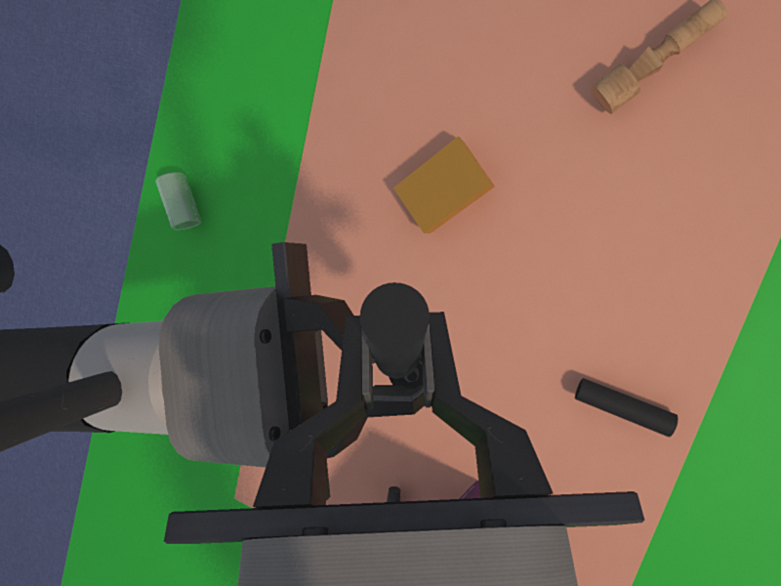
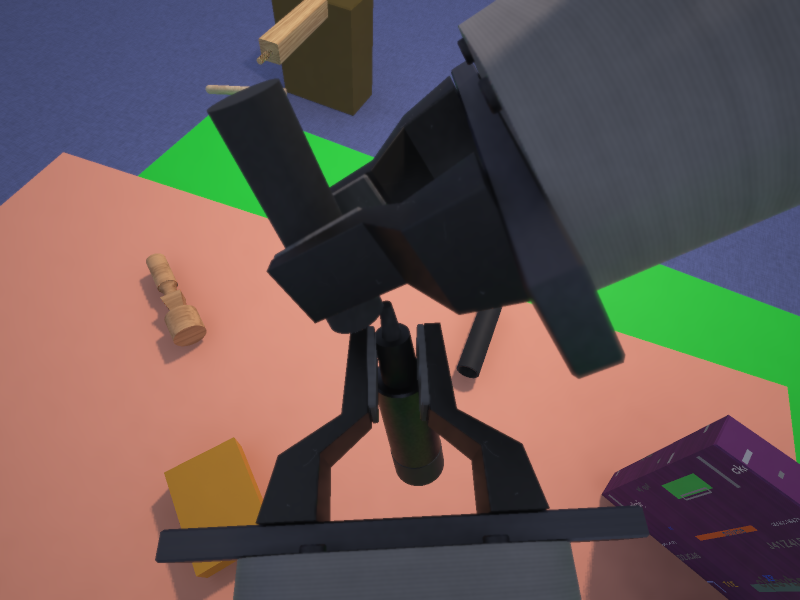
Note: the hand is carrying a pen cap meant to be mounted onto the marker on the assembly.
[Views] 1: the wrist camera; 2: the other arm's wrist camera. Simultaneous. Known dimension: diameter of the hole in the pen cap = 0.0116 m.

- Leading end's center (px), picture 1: (396, 355)
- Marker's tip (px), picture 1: (412, 376)
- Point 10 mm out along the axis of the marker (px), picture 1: (413, 379)
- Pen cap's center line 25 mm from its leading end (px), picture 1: (396, 340)
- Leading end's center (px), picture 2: (356, 314)
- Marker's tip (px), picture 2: (385, 304)
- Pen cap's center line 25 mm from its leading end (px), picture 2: (310, 225)
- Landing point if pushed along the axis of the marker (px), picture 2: (357, 318)
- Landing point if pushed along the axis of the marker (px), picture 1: (396, 355)
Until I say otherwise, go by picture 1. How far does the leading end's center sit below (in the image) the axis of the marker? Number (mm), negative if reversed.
-6.3
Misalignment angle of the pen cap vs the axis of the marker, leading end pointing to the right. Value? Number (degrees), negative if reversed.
1
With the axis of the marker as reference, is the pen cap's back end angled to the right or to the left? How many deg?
1° left
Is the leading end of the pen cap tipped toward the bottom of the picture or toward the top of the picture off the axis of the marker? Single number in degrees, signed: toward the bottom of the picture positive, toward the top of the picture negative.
11
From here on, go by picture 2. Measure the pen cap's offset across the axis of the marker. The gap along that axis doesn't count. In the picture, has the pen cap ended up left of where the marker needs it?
Yes
